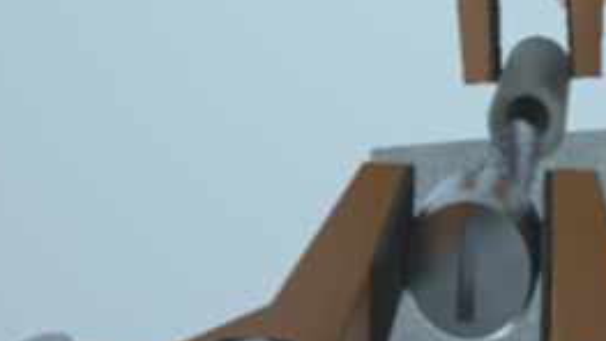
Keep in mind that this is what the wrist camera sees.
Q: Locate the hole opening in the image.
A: (526, 122)

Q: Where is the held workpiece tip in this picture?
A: (517, 146)

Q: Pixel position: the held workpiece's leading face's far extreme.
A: (511, 171)

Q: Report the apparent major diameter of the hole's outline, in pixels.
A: 48

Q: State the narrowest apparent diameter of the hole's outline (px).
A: 45

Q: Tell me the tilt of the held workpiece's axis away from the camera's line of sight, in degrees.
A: 20

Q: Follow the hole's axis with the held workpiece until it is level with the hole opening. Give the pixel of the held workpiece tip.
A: (529, 98)

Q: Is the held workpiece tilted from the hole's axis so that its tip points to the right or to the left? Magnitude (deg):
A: 3° right

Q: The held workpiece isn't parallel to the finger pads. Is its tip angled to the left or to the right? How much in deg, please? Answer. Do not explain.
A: 6° right

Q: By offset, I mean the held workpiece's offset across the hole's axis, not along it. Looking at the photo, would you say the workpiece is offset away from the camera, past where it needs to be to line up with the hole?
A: No

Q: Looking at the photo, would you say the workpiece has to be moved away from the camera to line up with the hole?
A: Yes

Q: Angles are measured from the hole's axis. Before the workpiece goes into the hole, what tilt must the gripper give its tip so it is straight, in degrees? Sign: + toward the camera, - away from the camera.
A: +7°

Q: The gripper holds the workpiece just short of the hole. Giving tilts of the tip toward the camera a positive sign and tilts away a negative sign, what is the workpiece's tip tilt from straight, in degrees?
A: -7°
